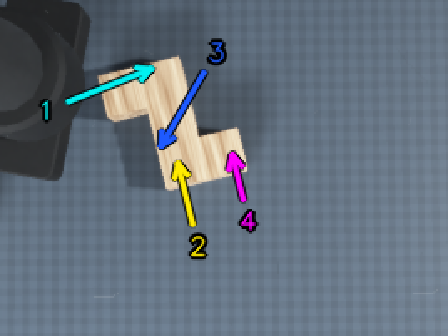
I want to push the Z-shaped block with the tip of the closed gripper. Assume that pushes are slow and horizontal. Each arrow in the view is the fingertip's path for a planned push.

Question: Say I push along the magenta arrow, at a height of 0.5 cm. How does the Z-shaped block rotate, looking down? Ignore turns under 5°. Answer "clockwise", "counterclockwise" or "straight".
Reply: counterclockwise
